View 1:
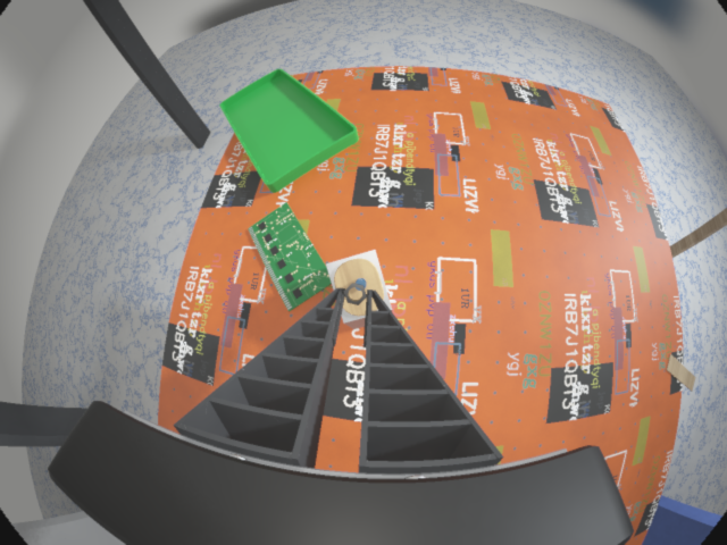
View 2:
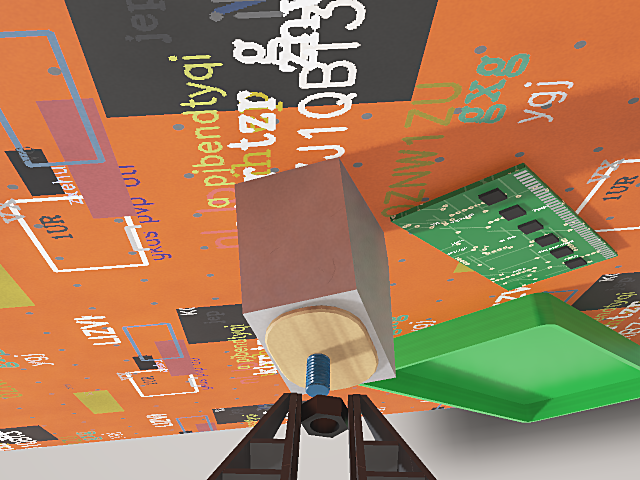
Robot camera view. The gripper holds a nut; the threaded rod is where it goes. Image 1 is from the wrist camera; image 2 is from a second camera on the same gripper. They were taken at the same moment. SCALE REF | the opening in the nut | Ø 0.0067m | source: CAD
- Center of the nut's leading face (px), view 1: [355, 293]
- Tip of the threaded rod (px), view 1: [360, 285]
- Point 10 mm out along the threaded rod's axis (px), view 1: [359, 287]
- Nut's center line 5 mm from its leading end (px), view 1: [355, 294]
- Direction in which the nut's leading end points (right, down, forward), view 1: [0.01, 0.00, 1.00]
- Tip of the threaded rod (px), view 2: [317, 391]
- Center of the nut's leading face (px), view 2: [325, 406]
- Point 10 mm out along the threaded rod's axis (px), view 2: [316, 427]
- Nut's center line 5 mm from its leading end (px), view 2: [324, 425]
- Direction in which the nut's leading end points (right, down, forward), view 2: [0.03, -0.71, 0.70]
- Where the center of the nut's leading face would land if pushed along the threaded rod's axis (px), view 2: [325, 383]
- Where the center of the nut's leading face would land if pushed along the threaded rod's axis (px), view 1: [356, 291]

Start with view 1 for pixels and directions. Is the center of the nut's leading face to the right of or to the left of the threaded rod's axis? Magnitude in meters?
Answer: Left, 0.0021 m

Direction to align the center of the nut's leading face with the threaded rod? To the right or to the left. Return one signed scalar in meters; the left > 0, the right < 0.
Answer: -0.0021

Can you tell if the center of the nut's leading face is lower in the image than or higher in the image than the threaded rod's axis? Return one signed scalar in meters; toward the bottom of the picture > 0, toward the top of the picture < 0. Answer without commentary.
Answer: 0.0032

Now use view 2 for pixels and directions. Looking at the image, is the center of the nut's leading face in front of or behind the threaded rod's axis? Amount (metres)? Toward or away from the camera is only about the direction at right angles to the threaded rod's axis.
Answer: In front, 0.0033 m
